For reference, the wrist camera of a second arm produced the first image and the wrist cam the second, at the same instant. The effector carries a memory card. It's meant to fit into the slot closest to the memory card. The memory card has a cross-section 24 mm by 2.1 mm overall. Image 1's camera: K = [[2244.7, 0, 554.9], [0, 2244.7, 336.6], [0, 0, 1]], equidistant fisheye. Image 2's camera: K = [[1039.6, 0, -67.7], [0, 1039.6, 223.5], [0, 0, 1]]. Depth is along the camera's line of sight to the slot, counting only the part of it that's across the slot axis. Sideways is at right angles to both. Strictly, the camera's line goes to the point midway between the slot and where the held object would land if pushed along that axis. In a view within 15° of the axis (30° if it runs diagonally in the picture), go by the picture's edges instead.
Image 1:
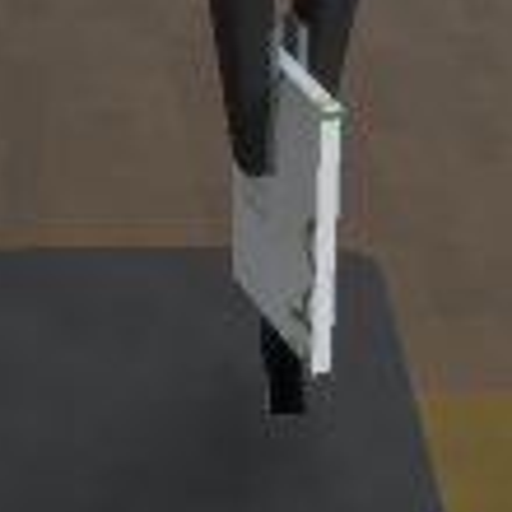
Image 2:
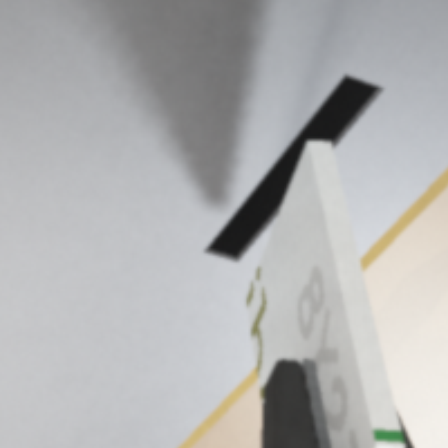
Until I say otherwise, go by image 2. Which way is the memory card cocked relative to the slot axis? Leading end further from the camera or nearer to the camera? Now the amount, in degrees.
Nearer, 4°
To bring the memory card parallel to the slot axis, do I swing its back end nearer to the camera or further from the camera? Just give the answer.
Nearer
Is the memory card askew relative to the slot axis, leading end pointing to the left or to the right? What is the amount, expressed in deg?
Right, 4°
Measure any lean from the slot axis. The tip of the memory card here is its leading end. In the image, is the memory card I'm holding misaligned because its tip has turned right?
Yes
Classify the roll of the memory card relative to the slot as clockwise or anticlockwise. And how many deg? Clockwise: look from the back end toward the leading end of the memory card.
Anticlockwise, 19°
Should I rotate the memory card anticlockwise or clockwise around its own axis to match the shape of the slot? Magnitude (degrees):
Clockwise, 19°
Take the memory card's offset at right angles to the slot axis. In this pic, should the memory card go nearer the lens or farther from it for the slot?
Nearer
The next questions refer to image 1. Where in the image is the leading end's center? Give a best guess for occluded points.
(279, 321)
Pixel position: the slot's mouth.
(281, 361)
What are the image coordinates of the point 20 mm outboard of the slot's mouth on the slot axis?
(286, 200)
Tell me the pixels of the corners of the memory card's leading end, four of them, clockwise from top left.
(231, 275), (248, 272), (329, 372), (312, 375)
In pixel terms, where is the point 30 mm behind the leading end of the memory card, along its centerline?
(286, 79)
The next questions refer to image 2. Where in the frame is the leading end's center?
(284, 224)
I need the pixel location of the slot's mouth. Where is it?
(287, 176)
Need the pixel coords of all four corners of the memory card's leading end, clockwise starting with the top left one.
(307, 139), (330, 140), (264, 296), (245, 295)
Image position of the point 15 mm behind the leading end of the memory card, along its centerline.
(307, 347)
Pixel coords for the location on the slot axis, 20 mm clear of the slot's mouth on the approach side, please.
(331, 322)
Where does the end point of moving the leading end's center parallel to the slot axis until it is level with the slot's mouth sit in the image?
(273, 185)
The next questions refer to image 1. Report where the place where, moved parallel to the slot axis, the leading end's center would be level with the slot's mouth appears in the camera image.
(277, 368)
